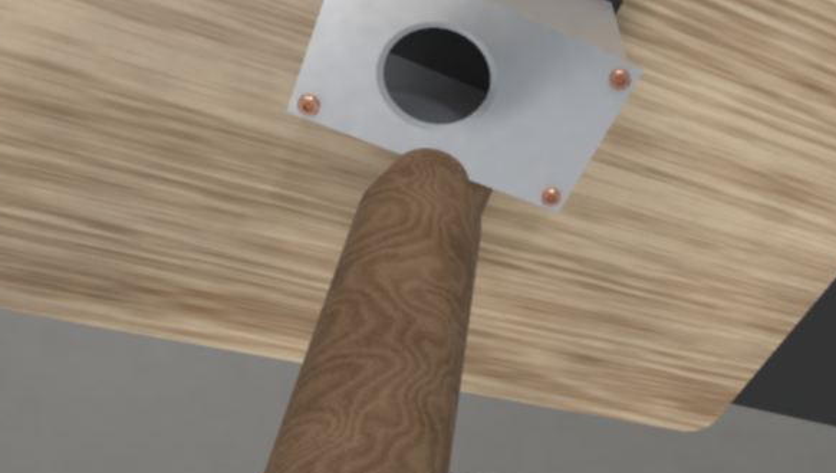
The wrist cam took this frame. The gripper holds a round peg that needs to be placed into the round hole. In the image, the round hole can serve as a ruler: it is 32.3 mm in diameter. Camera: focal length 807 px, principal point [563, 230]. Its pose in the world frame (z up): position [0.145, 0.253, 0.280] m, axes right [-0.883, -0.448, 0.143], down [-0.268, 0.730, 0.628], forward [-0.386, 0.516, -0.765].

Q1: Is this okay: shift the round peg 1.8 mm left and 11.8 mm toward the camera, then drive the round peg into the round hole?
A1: Not yet. Tilt the round peg's tail end 3 degrees right, pivoting on its leading end. Then make that move, and guide it straight in.

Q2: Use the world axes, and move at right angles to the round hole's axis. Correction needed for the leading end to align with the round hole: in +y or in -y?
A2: -y

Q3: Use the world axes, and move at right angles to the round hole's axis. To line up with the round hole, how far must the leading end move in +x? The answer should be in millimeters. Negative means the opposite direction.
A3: +4.7

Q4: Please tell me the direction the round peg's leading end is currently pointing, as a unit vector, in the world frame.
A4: [-0.15, -0.03, -0.99]

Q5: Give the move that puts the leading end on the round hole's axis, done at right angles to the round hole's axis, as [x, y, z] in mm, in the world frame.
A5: [4.7, -10.9, -0.4]

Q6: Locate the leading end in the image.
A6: [429, 182]

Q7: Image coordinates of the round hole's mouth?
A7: [437, 79]

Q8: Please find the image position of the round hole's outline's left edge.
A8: [383, 70]

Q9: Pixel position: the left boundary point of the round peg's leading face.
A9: [389, 175]

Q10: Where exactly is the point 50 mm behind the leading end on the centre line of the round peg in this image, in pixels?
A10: [400, 305]

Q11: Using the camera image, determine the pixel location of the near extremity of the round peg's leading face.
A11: [434, 148]

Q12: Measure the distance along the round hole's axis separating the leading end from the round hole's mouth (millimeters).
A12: 38.4 mm

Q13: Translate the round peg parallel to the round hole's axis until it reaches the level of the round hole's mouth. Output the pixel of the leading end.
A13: [438, 114]

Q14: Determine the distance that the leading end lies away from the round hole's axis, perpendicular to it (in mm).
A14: 11.9 mm
